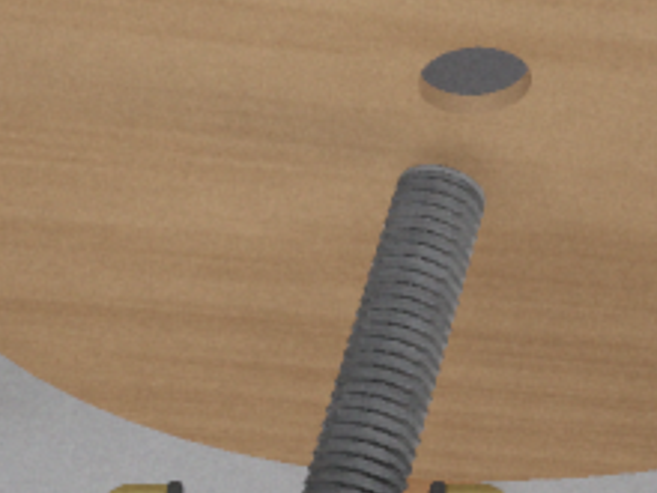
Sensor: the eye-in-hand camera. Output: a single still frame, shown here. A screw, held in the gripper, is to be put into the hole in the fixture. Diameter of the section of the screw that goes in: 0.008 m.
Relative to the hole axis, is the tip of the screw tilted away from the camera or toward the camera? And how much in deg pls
2° away
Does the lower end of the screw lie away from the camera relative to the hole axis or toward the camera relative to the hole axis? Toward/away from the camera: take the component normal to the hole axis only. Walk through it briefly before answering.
Tip at x=442, y=189, hole at x=474, y=82
Gap along the axis ≈ 3.2 mm
Pushed straight in, it lands at x=441, y=157
Its miss has a component of 74.2 px away from the camera
Scale that way ≈ 6.97 px/mm
Offset = 74.2 / 6.97 = 10.6 mm
Answer: away
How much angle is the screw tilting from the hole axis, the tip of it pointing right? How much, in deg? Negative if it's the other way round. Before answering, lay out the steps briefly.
Tip at x=442, y=189
20 mm back along its center line: x=382, y=395
If it were straight, that would be at x=446, y=405
The difference has a component of 63.8 px left
At about 12.64 px/mm, that's 63.8 / 12.64 = 5.0 mm
Its tail end leans asin(5.0 / 20) = 14° that way, so its tip points right
Answer: 14
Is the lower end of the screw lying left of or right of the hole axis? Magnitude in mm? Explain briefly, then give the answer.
Tip at x=442, y=189, hole at x=474, y=82
Gap along the axis ≈ 3.2 mm
Pushed straight in, it lands at x=441, y=157
Its miss has a component of 34.3 px left
Scale that way ≈ 12.19 px/mm
Offset = 34.3 / 12.19 = 2.8 mm
Answer: 2.8 mm left
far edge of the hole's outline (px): x=474, y=115
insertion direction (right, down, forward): [0.02, -0.91, 0.42]
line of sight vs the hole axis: 54°
